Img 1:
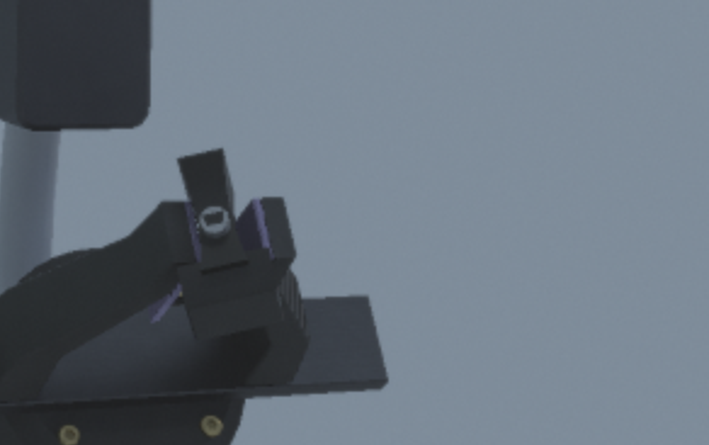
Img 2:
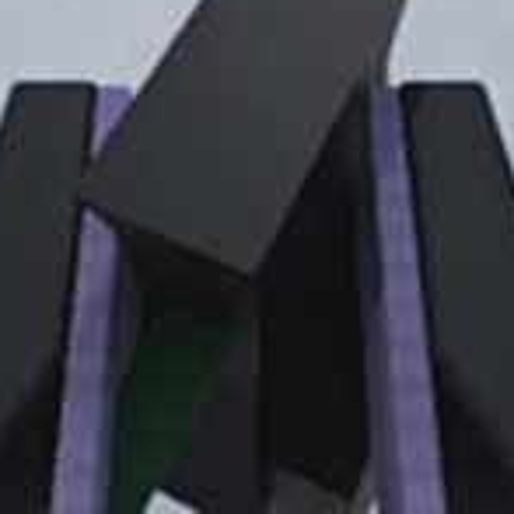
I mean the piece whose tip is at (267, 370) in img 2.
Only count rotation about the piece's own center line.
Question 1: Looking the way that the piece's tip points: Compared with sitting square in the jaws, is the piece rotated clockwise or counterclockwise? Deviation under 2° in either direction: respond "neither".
clockwise

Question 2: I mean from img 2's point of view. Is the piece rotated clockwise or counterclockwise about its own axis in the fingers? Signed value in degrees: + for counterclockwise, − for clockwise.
-26

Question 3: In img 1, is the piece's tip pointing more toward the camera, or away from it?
toward

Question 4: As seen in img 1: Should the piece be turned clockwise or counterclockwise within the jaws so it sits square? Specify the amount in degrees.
clockwise, 26°

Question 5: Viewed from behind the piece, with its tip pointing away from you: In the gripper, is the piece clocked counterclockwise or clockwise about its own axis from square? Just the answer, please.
clockwise
